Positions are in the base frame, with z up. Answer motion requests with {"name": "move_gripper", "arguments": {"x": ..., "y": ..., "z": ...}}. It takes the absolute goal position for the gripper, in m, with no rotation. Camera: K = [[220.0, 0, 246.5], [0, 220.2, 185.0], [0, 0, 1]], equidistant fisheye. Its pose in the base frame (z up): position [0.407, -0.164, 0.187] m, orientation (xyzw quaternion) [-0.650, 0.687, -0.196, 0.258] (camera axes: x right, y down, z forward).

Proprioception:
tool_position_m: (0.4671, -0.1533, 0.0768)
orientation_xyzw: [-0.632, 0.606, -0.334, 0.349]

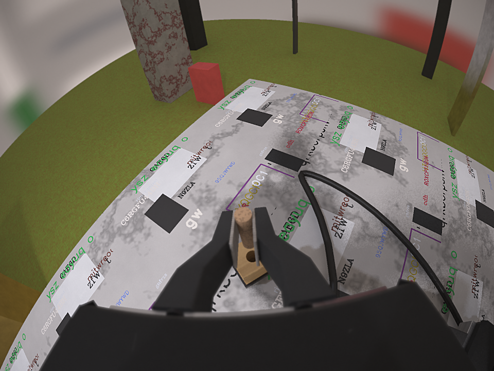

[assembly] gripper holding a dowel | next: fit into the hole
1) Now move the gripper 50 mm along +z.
{"name": "move_gripper", "arguments": {"x": 0.4671, "y": -0.1533, "z": 0.1268}}
